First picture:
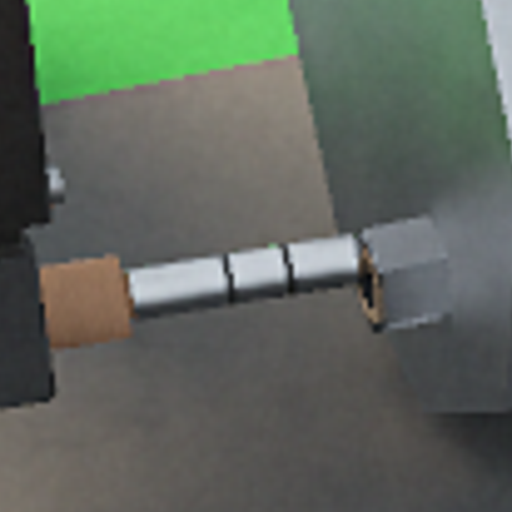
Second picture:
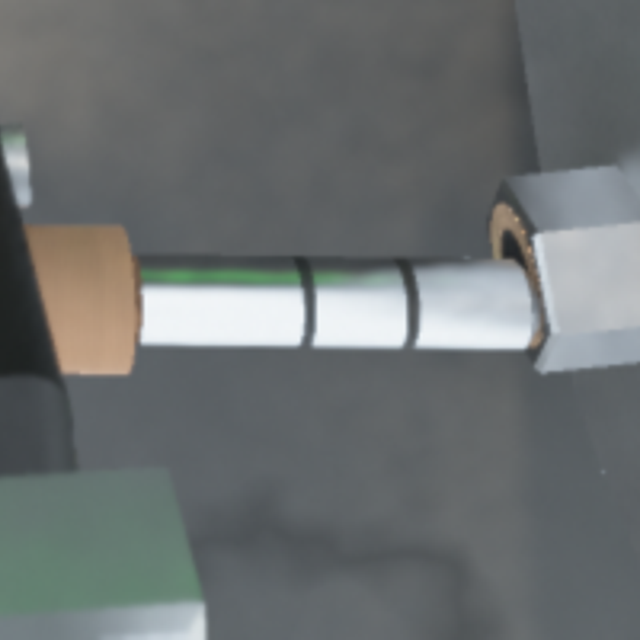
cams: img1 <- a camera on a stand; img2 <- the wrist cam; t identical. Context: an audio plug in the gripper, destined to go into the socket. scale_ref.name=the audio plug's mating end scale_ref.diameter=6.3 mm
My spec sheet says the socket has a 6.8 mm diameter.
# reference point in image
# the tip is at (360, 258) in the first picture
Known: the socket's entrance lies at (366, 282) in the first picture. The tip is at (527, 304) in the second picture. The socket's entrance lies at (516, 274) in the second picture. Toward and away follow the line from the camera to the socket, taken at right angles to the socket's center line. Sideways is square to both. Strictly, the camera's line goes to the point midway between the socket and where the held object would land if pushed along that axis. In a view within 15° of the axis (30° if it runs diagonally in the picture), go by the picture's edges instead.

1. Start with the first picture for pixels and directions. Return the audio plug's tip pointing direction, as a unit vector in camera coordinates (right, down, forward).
[0.97, -0.18, 0.15]
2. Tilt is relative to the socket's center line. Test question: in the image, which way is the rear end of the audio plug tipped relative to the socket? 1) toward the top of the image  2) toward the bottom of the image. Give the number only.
1
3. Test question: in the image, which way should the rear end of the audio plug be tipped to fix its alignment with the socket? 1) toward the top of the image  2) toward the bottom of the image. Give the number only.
2
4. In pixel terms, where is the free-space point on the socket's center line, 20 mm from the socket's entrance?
(215, 315)
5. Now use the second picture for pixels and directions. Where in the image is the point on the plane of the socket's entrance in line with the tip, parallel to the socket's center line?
(533, 303)
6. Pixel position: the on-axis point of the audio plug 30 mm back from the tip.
(123, 298)
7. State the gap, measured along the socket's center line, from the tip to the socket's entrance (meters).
0.0005 m
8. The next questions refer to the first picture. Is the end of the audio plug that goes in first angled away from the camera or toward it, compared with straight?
toward
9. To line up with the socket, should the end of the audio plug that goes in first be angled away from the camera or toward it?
away
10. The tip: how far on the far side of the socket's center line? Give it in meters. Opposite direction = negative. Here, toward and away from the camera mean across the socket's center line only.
-0.0013
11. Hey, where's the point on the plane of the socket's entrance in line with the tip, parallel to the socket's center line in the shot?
(364, 257)
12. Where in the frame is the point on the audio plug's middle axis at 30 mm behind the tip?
(123, 296)
